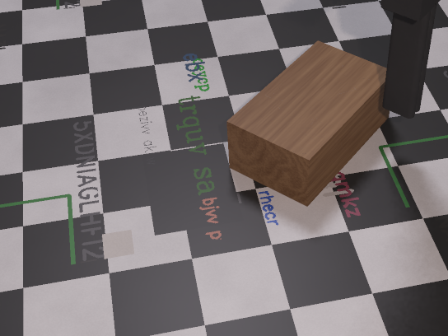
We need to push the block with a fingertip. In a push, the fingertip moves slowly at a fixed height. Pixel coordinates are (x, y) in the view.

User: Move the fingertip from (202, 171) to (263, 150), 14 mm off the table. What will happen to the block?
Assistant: It slides along with almost no turn.
